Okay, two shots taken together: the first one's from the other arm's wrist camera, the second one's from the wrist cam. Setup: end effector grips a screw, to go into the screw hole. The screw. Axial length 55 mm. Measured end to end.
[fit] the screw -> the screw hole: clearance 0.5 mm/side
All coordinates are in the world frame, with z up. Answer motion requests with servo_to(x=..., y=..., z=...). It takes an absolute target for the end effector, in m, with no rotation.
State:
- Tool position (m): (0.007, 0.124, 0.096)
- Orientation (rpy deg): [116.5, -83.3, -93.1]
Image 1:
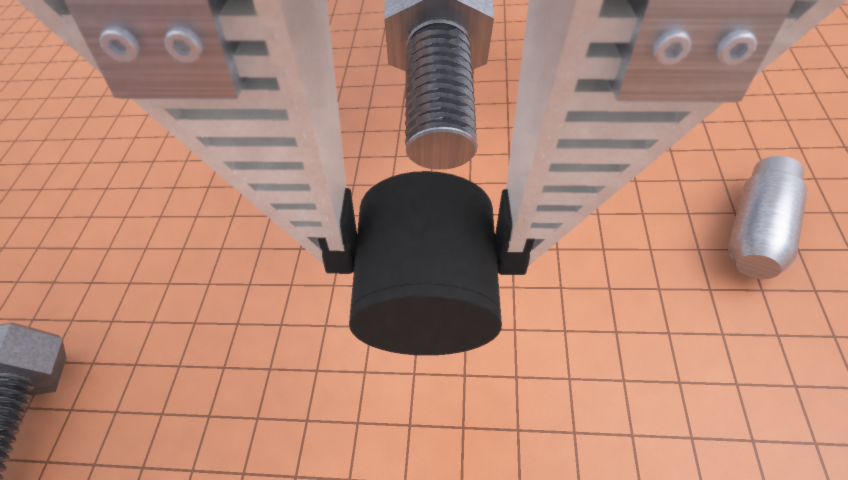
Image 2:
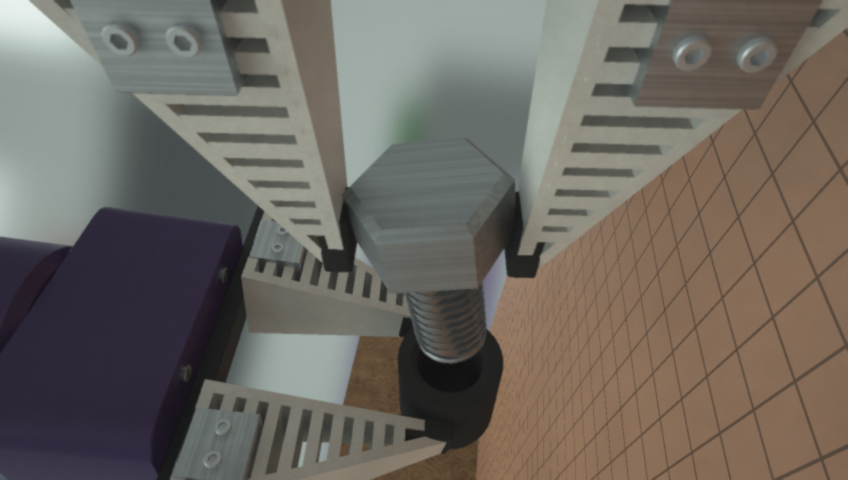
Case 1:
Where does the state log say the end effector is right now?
(0.007, 0.124, 0.096)
